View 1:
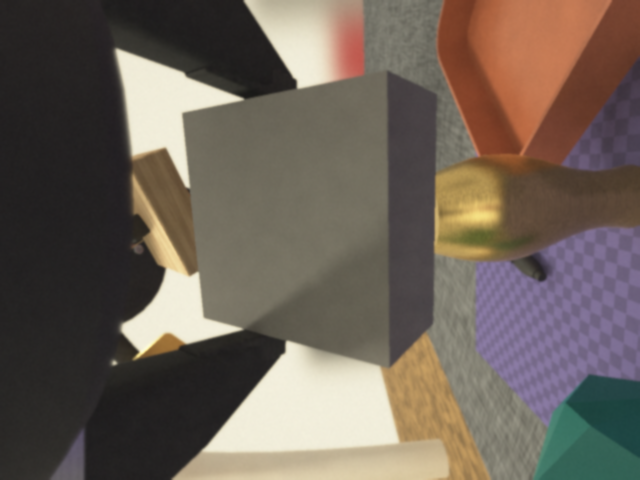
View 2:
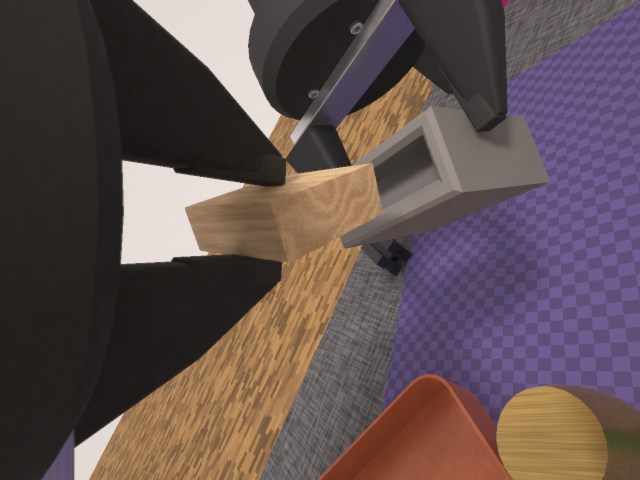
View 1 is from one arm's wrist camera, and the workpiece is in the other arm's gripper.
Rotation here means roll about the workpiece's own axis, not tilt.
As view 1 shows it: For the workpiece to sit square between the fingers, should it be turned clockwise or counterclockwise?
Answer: Counterclockwise
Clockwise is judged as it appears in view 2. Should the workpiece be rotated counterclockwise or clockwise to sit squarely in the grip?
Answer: Clockwise
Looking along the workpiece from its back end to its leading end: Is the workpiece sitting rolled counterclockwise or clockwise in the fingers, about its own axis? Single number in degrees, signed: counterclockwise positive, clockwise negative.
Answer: 2
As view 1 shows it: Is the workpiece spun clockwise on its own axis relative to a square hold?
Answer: Yes
